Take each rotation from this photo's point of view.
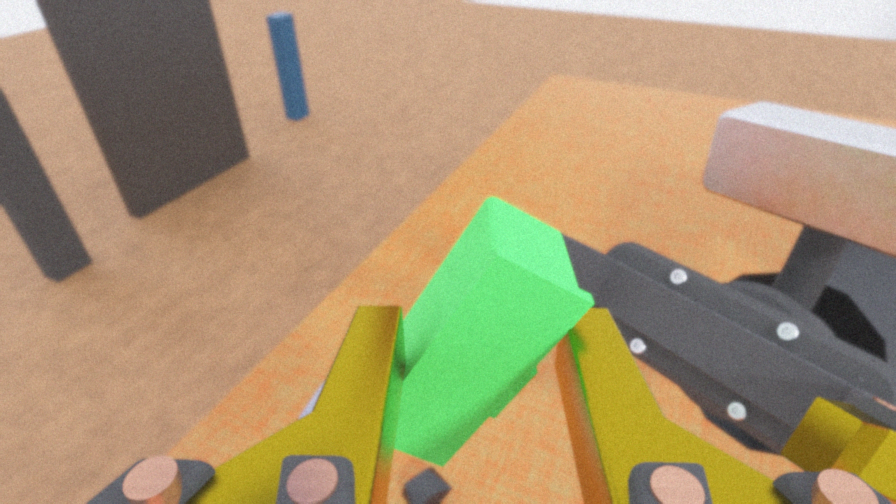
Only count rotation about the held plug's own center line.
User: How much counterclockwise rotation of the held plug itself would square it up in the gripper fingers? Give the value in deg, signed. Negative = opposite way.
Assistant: 30
